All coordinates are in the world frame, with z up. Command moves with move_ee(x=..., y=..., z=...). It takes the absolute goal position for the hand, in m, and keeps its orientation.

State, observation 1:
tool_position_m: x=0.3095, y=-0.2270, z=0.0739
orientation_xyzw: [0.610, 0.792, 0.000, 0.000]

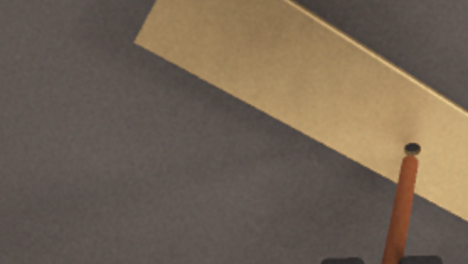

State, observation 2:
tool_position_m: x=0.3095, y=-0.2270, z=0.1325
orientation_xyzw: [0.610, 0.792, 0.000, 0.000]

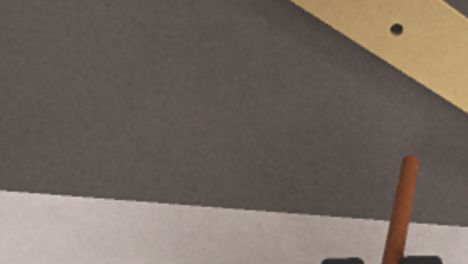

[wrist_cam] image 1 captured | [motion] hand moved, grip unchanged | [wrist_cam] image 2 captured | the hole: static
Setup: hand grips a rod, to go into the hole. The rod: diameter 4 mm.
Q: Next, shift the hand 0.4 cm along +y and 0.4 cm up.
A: move_ee(x=0.3095, y=-0.2230, z=0.1365)
